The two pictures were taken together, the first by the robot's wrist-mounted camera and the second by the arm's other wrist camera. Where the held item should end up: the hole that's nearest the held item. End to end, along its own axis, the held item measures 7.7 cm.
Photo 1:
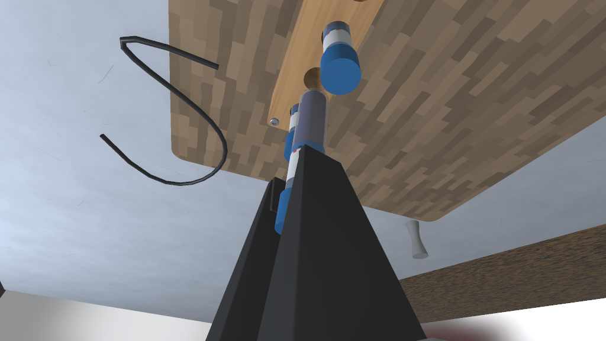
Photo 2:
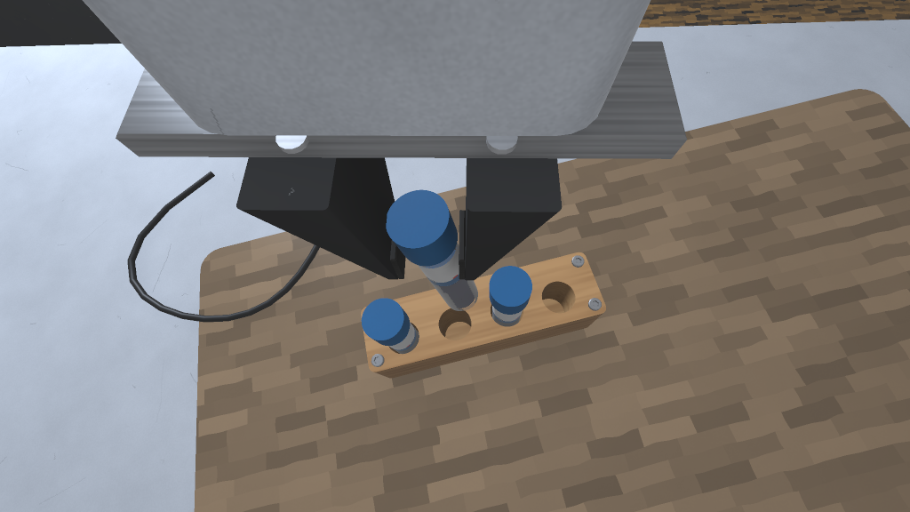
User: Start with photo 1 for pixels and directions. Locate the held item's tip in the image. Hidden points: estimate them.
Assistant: (314, 98)
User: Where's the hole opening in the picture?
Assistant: (317, 80)
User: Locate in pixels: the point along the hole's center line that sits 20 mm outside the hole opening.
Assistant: (317, 97)
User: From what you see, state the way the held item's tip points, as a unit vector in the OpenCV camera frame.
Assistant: [0.10, -0.81, 0.58]
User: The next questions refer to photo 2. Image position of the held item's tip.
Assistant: (461, 295)
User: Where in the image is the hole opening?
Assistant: (455, 323)
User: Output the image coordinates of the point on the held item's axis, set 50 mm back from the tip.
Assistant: (437, 254)
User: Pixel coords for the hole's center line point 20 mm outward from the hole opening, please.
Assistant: (451, 314)
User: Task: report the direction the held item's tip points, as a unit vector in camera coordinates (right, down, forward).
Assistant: [0.18, 0.38, 0.91]
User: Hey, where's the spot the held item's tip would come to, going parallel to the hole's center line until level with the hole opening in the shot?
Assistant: (465, 312)
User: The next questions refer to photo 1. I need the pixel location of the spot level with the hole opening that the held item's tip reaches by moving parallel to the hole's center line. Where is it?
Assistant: (315, 68)
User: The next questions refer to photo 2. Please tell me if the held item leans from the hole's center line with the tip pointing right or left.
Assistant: right
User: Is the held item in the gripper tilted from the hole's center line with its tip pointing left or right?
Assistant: right
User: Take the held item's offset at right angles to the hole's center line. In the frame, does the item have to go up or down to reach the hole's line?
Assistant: It has to go down in the frame.
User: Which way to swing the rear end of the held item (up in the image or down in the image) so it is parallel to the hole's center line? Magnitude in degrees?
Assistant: 0°
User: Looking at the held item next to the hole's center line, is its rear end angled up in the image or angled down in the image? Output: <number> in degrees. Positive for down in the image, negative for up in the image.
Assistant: 0
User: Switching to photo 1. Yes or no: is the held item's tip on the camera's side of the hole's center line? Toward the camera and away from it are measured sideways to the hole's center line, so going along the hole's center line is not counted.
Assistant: yes
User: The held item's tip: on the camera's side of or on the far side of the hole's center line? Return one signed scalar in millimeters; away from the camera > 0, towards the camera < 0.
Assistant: -8.3
